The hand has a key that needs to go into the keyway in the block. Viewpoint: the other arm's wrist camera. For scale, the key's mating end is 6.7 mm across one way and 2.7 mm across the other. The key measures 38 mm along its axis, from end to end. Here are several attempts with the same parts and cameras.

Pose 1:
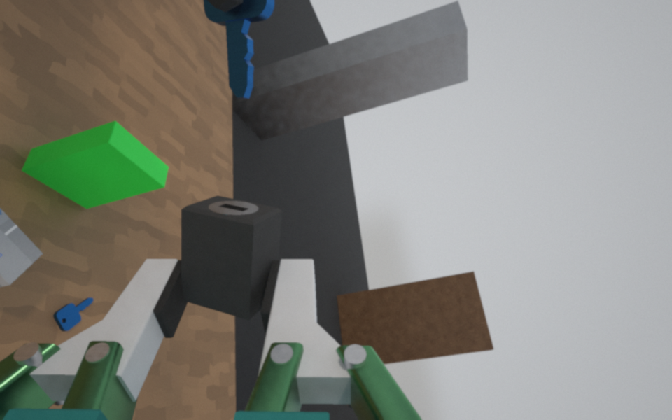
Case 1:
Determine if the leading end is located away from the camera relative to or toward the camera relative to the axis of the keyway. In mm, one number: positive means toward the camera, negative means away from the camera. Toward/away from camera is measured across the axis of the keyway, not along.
-10.4
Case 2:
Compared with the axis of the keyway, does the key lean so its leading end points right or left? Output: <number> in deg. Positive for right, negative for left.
5
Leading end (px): (243, 98)
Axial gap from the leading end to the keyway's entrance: 27.6 mm

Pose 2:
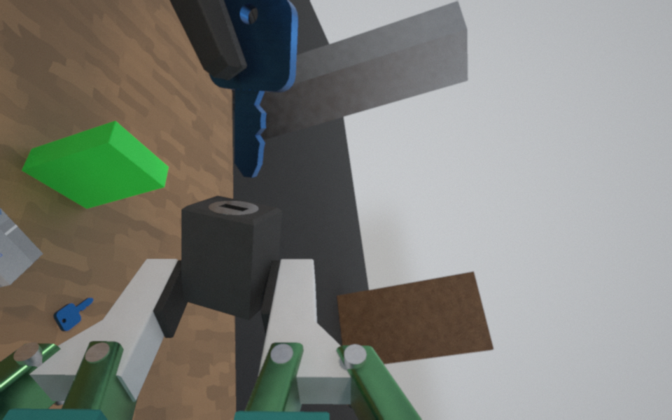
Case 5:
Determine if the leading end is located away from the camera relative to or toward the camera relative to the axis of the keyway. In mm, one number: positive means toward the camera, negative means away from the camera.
10.3
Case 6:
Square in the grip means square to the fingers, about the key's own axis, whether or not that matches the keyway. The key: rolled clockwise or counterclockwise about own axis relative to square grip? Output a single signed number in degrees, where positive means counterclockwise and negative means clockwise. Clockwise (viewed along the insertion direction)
17
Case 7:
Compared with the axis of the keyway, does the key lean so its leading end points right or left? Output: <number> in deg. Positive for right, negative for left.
2
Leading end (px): (250, 176)
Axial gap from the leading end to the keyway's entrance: 10.8 mm

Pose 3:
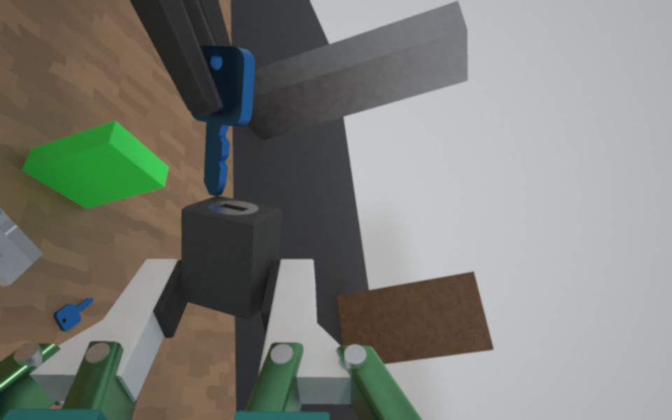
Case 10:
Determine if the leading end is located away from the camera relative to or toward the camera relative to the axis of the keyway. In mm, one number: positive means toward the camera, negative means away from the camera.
-7.2
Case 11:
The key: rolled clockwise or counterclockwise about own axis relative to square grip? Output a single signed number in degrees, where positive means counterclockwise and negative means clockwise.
-13
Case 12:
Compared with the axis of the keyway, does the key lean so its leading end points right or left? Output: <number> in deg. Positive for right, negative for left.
-1
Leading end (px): (215, 194)
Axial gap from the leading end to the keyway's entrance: 1.3 mm

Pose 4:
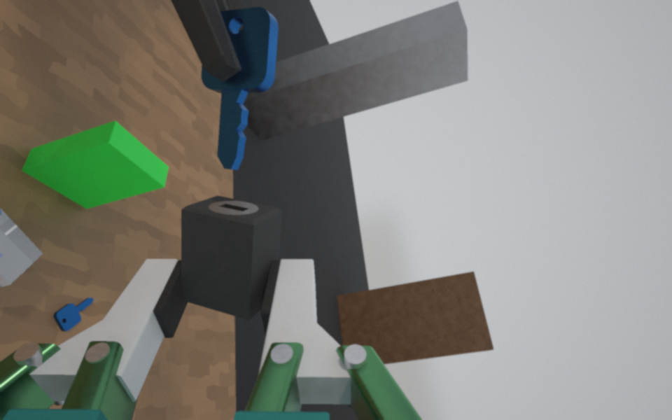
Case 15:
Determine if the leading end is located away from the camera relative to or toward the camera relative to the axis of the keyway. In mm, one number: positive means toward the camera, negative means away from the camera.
2.8
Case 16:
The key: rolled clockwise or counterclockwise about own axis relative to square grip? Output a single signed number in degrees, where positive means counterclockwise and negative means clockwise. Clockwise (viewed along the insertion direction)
0
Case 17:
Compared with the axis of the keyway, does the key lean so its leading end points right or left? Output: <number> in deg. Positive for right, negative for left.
-2
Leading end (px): (230, 169)
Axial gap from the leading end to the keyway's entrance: 10.7 mm

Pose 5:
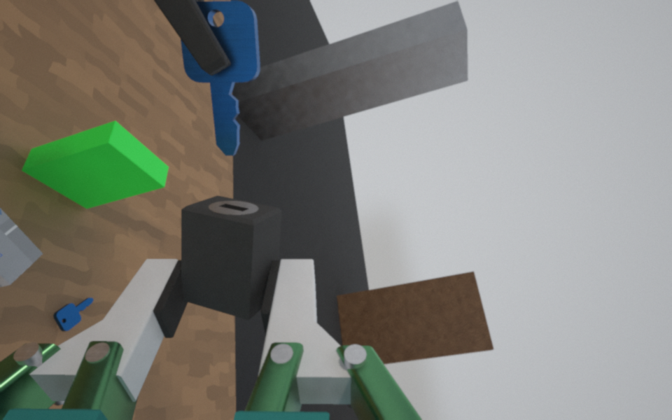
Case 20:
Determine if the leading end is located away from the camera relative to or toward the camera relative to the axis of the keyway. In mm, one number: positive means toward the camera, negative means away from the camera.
-10.8
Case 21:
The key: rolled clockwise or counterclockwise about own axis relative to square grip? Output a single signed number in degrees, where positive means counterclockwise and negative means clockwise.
-5
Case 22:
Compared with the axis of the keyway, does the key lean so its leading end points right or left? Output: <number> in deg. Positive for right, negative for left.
7
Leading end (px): (230, 155)
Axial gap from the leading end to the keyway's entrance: 12.0 mm
